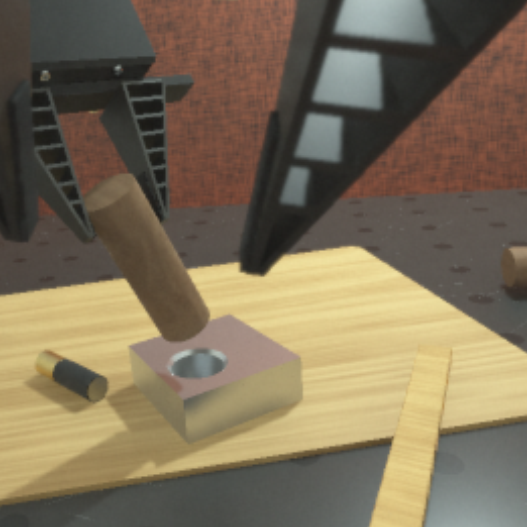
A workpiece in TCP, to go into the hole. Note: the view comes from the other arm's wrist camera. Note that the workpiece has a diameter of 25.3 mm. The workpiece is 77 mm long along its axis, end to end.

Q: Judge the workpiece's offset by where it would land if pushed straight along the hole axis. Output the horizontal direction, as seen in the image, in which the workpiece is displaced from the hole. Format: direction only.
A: left

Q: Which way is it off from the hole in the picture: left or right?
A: Left

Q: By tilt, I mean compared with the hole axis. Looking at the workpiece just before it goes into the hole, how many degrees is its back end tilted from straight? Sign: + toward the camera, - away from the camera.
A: +16°

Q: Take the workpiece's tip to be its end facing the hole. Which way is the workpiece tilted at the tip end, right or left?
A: Right
